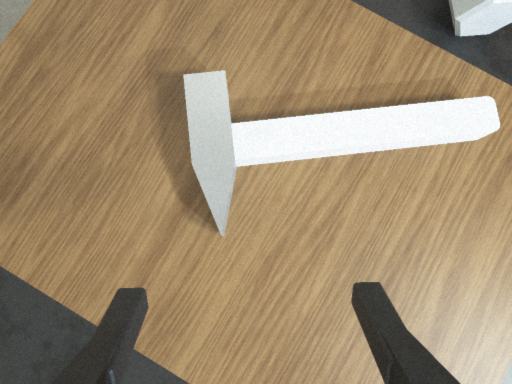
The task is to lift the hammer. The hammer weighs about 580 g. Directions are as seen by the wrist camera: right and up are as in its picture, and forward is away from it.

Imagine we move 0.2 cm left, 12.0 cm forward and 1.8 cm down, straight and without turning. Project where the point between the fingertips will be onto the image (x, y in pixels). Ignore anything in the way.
[249, 270]

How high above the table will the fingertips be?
2.4 cm

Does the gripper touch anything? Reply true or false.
false
